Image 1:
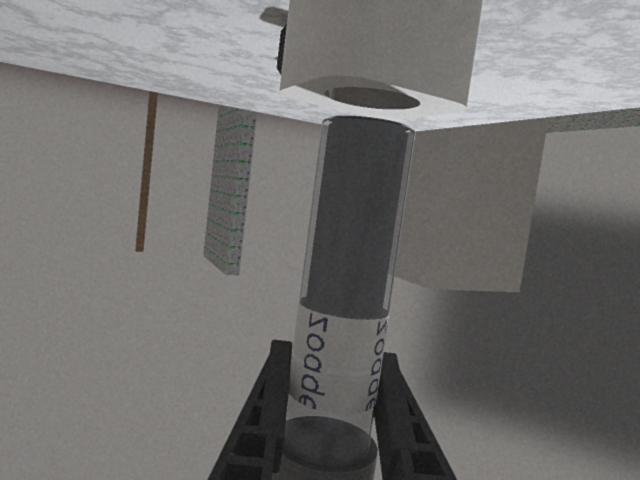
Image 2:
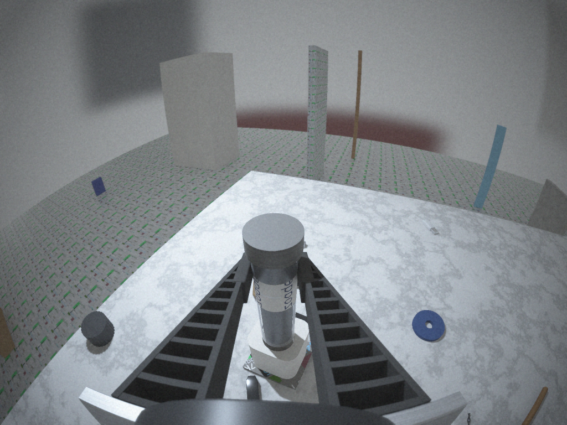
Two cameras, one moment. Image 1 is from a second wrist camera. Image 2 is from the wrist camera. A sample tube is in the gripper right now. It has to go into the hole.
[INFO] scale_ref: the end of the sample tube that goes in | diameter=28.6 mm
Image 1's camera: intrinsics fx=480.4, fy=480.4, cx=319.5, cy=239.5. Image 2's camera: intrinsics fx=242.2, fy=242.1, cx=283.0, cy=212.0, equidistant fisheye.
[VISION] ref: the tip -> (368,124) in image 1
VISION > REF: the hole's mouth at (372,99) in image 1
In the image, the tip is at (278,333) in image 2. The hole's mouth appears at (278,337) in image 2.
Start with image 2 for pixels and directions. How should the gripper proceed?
It's lined up and straight, so push it straight in.
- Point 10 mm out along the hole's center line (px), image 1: (367,132)
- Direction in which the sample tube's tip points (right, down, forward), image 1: [0.13, -0.99, -0.10]
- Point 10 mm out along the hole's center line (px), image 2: (278,332)
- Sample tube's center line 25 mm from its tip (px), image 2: (277,319)
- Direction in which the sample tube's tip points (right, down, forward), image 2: [0.01, 0.84, 0.54]
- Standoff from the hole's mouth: 7.4 mm
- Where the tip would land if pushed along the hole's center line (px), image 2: (278,337)
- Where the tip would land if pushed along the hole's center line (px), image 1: (372,99)
